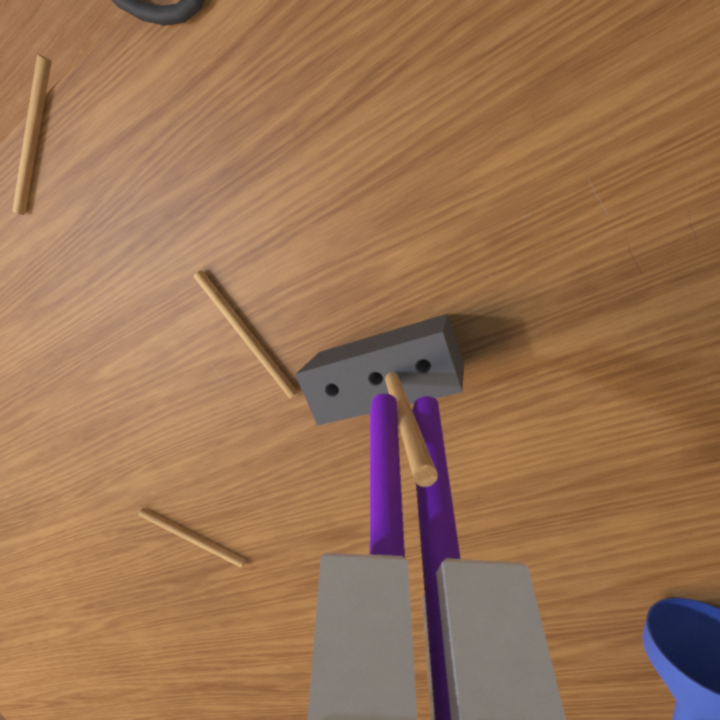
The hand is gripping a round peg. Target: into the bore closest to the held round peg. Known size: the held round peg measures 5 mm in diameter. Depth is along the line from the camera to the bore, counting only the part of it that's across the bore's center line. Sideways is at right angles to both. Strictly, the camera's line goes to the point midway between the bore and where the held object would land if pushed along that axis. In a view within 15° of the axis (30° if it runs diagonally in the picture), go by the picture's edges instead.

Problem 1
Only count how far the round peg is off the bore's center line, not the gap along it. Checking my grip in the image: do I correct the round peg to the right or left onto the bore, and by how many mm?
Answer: Left, 5.2 mm
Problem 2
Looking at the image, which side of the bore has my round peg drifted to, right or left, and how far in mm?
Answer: Right, 5.2 mm
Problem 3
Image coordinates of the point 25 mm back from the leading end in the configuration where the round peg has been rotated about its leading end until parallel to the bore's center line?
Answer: [377, 407]
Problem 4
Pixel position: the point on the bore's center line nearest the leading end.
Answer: [375, 380]
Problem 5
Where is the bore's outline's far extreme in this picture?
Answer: [373, 384]
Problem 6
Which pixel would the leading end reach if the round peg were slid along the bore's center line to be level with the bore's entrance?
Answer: [392, 377]
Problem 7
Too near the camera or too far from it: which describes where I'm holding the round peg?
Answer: Too near the camera.
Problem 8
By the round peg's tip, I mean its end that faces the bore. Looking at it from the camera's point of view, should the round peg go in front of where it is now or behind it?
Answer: behind
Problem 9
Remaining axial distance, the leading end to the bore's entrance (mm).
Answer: 1.8 mm
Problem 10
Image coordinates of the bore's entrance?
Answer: [376, 378]
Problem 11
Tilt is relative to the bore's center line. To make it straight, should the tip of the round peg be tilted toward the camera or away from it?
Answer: The tip should be tilted 13° toward the camera.
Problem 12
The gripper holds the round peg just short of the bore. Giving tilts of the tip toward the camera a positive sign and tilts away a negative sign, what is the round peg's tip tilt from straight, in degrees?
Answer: -13°
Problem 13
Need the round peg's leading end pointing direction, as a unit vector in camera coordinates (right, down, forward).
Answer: [-0.02, -0.24, 0.97]
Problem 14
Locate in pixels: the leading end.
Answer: [392, 378]
